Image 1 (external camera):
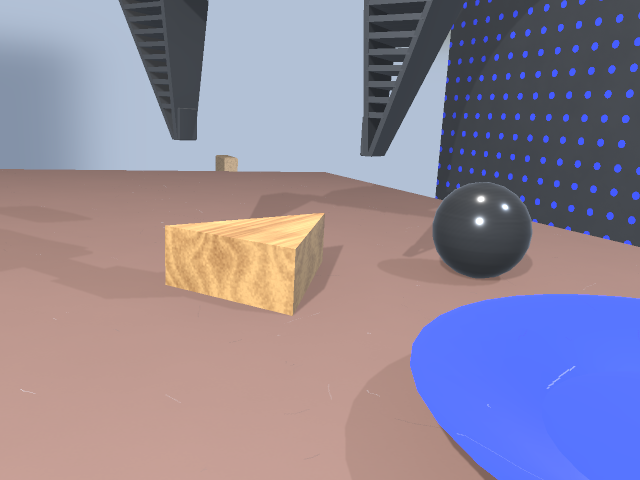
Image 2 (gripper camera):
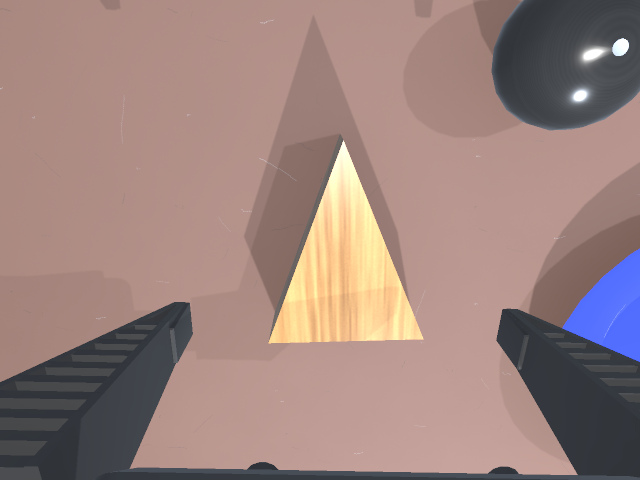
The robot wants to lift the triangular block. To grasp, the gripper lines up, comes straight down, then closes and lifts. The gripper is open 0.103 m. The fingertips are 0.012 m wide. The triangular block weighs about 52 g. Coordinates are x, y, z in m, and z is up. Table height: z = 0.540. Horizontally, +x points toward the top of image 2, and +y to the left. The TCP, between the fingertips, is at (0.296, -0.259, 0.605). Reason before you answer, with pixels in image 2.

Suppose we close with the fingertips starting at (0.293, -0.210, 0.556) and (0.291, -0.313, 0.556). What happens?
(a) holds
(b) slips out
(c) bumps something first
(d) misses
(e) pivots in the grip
Open fingertips: (232, 268) and (458, 273)
Their height above the table: 0.016 m
Way in: clear.
The fingers overlap it by 0.012 m from their tips.
Width at the pads: 0.051 m
Once gripped, the pads press on it about 20° from head-on.
Weight: about 52 g
Center of mass: (343, 268), 0.000 m horizontally from the middle of where it's gripped
The pads can hold that.
Answer: a
